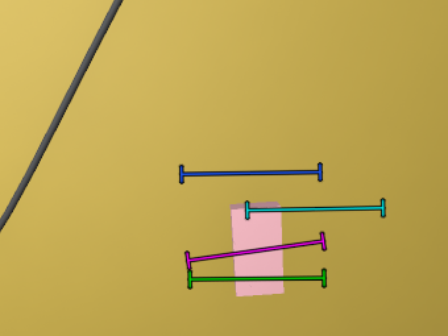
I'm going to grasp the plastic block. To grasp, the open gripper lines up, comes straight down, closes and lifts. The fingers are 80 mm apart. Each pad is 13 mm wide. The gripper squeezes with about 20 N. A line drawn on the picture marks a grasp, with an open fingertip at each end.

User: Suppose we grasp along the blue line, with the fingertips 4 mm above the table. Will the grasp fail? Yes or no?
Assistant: Yes
